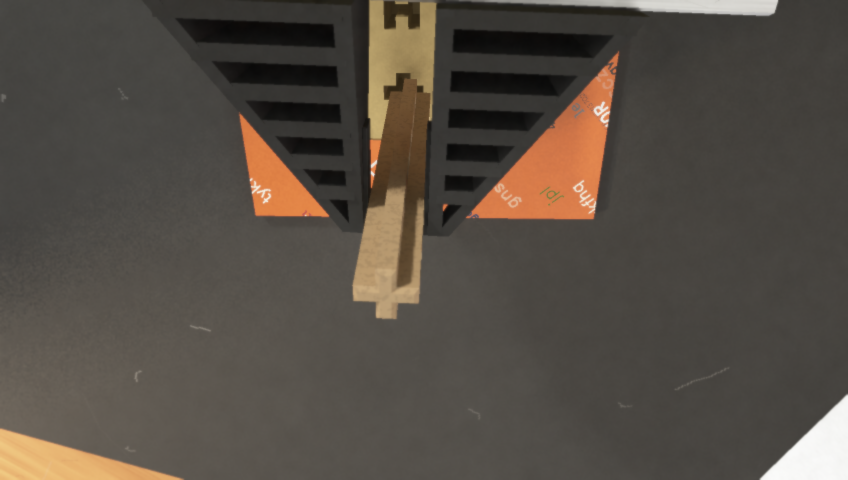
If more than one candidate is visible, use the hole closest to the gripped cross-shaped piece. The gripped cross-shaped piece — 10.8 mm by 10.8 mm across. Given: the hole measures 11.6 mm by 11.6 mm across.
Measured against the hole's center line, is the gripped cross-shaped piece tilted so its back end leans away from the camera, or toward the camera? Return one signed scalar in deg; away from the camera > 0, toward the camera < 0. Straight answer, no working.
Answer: 6.7
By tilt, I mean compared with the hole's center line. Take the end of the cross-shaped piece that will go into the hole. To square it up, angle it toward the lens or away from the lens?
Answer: Away from the lens
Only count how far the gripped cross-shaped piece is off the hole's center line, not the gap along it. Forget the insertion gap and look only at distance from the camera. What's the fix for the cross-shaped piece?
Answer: Move it away from the camera.
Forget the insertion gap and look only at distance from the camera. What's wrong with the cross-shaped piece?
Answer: Too close to the camera.
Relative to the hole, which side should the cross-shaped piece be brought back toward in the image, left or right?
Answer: Left
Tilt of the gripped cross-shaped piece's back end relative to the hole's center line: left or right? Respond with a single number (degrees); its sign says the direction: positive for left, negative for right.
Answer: -1.5
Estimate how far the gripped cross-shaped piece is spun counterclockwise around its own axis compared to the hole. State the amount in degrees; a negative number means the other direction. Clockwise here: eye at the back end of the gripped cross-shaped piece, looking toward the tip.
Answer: -2.1
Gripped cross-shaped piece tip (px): (410, 96)
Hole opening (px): (403, 92)
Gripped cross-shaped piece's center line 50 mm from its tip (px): (398, 194)
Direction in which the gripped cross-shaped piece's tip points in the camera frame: [0.03, -0.59, 0.80]
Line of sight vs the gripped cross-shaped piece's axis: 23.2°
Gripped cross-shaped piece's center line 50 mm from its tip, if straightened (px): (397, 168)
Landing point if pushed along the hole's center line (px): (412, 85)
